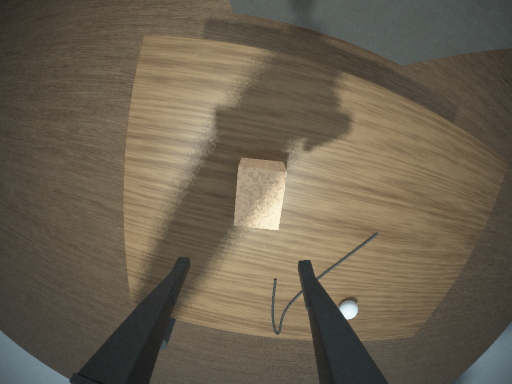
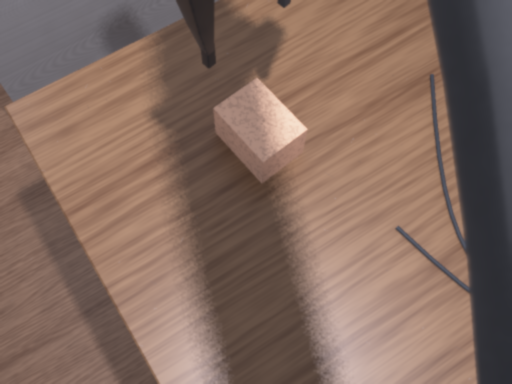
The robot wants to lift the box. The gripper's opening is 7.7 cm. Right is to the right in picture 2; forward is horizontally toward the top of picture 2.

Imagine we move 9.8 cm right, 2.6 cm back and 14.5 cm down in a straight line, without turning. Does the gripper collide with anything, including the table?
No
